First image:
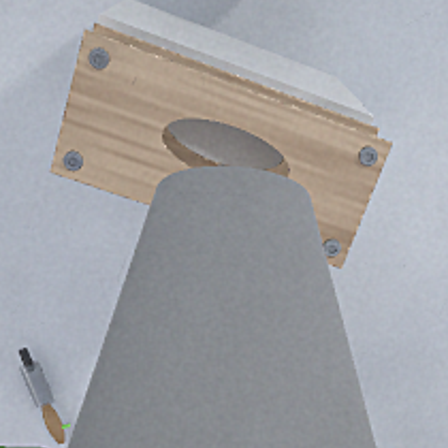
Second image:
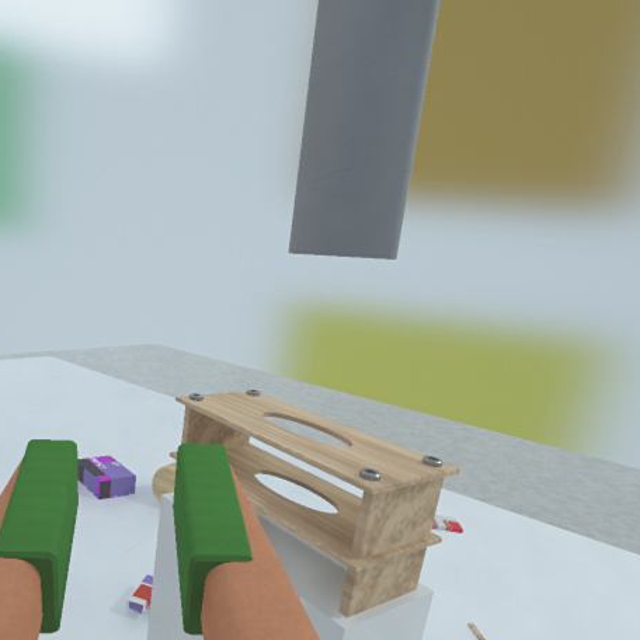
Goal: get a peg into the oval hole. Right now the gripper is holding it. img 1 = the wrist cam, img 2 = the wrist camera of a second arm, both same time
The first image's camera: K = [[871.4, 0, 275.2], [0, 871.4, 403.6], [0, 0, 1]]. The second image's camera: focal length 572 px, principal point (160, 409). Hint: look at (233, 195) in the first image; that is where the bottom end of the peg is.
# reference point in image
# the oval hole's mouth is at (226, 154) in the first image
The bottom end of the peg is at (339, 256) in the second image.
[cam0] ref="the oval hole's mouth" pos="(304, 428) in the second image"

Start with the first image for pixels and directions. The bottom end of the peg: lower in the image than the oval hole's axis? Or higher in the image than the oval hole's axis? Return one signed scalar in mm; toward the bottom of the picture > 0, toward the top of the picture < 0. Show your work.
Tip at (233, 195), oval hole at (226, 154)
Gap along the axis ≈ 55.2 mm
Pushed straight in, it lands at (229, 146)
Its miss has a component of 8.0 px toward the top of the picture
Scale that way ≈ 3.65 px/mm
Offset = 8.0 / 3.65 = 2.2 mm
So: -2.2
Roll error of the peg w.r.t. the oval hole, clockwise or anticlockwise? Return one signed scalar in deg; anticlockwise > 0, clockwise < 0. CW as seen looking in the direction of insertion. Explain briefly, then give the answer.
Across its tip, its midline runs from (158, 190) to (308, 200)
Matched to the oval hole, that would run from (161, 170) to (303, 219)
So it's rolled about 16° anticlockwise
So: 16
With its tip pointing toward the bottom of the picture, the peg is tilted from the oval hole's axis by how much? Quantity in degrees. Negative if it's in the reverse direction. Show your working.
Tip at (233, 195)
50 mm back along its center line: (231, 271)
If it were straight, that would be at (239, 267)
The difference has a component of 3.1 px toward the bottom of the picture
At about 5.55 px/mm, that's 3.1 / 5.55 = 0.6 mm
Its rear end leans asin(0.6 / 50) = 1° that way, so its tip points toward the top of the picture
So: -1
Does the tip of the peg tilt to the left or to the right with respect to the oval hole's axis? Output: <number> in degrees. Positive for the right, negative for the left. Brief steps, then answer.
Tip at (233, 195)
50 mm back along its center line: (231, 271)
If it were straight, that would be at (239, 267)
The difference has a component of 8.3 px to the left
At about 5.8 px/mm, that's 8.3 / 5.8 = 1.4 mm
Its rear end leans asin(1.4 / 50) = 2° that way, so its tip points to the right
So: 2
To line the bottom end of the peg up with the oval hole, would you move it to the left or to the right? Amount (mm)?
Left, 0.9 mm
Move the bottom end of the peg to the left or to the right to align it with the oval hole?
Left
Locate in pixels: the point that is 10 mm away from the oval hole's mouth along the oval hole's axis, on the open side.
(227, 161)
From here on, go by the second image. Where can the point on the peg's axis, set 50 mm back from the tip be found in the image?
(365, 73)
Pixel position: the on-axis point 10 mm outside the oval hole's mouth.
(309, 398)
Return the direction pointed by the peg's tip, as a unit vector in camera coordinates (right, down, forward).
[-0.06, 0.96, 0.27]
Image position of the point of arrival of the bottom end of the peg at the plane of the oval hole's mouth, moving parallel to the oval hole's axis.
(309, 427)
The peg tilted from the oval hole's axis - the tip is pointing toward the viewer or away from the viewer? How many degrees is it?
0°
